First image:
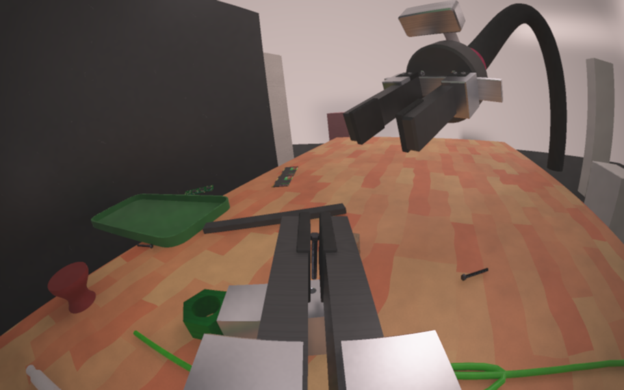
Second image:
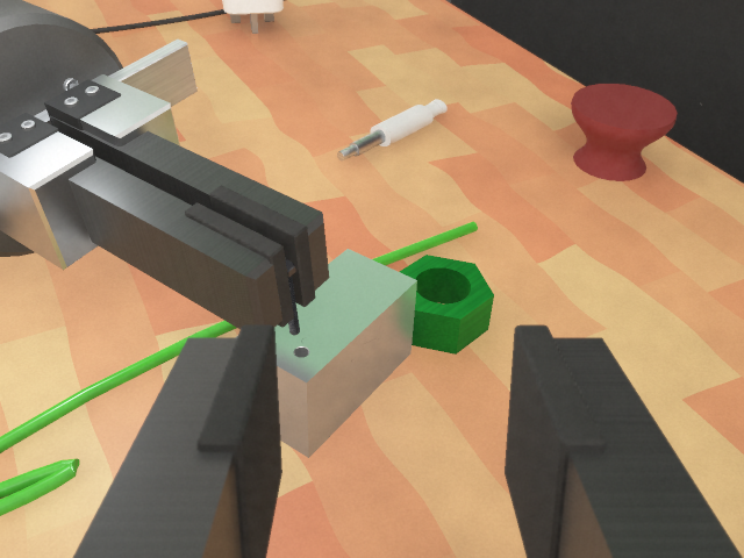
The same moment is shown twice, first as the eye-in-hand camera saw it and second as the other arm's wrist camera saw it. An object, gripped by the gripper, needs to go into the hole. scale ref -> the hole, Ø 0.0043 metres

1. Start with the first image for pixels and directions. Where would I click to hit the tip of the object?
[314, 278]
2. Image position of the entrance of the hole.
[312, 290]
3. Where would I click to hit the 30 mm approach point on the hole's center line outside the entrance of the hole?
[305, 243]
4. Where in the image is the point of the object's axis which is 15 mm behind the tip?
[314, 253]
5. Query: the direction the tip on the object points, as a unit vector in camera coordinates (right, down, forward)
[0.00, 0.94, 0.35]
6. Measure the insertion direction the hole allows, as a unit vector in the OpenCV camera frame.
[0.11, 0.93, 0.35]
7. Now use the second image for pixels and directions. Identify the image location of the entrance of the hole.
[301, 352]
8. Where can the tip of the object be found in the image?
[294, 331]
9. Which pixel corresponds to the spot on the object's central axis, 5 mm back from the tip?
[293, 319]
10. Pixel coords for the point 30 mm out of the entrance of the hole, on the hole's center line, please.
[298, 271]
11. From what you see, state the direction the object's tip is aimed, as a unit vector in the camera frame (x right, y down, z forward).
[0.04, 0.72, 0.69]
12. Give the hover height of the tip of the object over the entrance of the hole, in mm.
9.1
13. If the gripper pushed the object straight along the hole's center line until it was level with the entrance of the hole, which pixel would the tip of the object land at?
[295, 354]
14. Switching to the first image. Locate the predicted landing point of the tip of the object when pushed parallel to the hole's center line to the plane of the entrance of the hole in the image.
[315, 291]
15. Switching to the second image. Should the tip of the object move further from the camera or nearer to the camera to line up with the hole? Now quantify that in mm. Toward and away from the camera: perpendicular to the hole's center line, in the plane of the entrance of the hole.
1.0 mm further
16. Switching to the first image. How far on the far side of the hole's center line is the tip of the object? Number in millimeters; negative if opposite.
-0.6
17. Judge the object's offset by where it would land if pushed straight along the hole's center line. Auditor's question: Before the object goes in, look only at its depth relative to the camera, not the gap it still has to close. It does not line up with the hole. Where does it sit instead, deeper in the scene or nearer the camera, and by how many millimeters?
Nearer the camera, 0.6 mm
